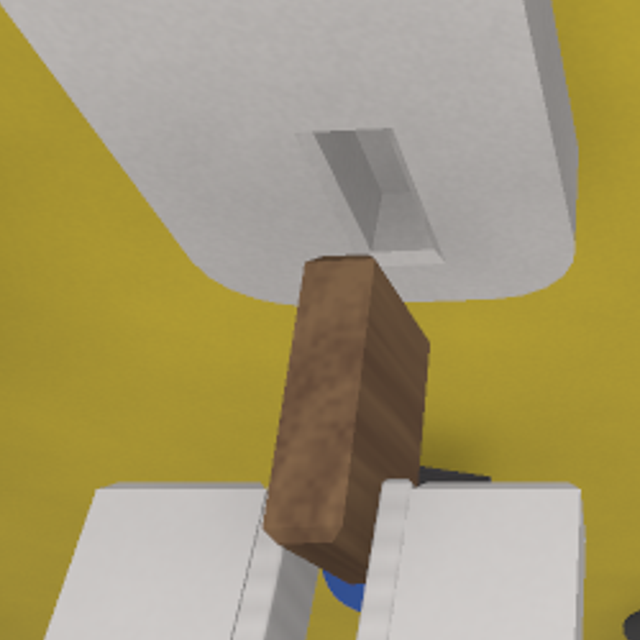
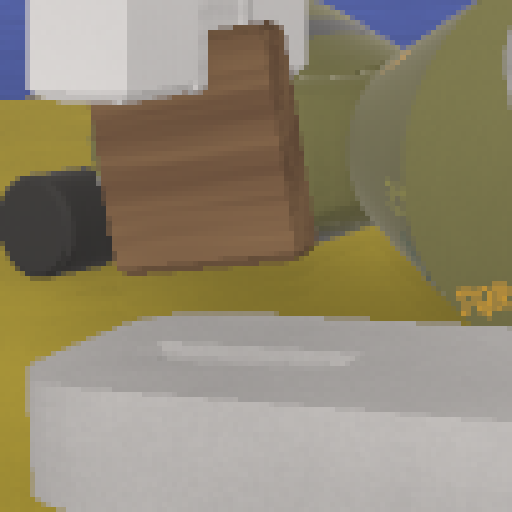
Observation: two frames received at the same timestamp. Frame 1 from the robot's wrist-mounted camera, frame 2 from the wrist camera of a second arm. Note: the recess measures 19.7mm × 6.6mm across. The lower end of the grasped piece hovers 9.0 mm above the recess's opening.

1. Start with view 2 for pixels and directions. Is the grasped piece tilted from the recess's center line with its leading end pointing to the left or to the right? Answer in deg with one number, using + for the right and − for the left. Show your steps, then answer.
Leading end at [216, 265]
10 mm back along its center line: [201, 166]
If it were straight, that would be at [213, 165]
The difference has a component of 12.1 px to the left
At about 10.33 px/mm, that's 12.1 / 10.33 = 1.2 mm
Its back end leans asin(1.2 / 10) = 7° that way, so its leading end points to the right
Final answer: 7

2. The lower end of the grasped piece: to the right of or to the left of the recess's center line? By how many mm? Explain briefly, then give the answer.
Leading end at [216, 265], recess at [241, 355]
Gap along the axis ≈ 9.0 mm
Pushed straight in, it lands at [220, 356]
Its miss has a component of 20.9 px to the left
Scale that way ≈ 10.29 px/mm
Offset = 20.9 / 10.29 = 2.0 mm
Final answer: 2.0 mm left

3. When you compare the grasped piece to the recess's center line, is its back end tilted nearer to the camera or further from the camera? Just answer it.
further

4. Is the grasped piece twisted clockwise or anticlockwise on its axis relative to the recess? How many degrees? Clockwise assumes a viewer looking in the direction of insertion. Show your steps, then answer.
Across its leading end, its midline runs from [138, 272] to [299, 258]
Matched to the recess, that would run from [138, 272] to [299, 258]
So it's rolled about 0°
Final answer: 0 deg

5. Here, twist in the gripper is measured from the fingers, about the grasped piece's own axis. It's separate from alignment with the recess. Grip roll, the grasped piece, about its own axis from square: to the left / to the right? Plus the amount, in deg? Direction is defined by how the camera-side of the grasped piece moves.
4 deg right
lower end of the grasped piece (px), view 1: [373, 296]
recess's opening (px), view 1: [376, 203]
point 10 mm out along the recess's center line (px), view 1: [359, 295]
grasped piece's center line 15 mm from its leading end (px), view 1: [354, 462]
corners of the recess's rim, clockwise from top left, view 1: [309, 140], [383, 136], [433, 258], [369, 261]
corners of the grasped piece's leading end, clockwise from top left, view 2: [129, 276], [146, 269], [306, 254], [291, 261]
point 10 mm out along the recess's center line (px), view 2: [237, 255]
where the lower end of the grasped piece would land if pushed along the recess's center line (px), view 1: [388, 215]

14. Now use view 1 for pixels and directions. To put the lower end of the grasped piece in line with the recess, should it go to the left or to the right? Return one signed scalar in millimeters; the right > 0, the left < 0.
-1.3

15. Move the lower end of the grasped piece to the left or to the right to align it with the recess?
left

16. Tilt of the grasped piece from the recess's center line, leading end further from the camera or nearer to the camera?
nearer

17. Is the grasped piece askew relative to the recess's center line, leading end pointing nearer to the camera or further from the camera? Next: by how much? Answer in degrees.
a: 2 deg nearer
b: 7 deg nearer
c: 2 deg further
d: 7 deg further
b
